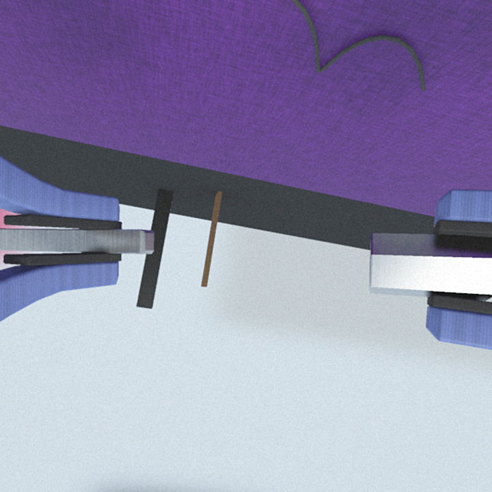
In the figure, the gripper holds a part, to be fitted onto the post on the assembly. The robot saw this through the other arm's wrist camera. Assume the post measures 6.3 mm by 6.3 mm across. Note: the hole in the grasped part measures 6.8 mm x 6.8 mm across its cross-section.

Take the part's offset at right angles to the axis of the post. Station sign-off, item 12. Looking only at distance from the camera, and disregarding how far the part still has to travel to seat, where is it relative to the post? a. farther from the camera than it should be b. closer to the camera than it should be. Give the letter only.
b
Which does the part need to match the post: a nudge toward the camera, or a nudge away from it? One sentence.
It needs a nudge away from the camera.
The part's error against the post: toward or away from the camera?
Toward
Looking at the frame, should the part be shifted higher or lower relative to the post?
Higher
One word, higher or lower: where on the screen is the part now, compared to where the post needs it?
lower
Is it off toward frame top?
No
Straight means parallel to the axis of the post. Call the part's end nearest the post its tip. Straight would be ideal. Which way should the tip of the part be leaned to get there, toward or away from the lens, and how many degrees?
Toward the lens, 3°
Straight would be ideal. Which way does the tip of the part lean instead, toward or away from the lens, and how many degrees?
Away from the lens, 3°
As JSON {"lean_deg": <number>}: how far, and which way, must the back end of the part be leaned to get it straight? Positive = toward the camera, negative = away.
{"lean_deg": -3}
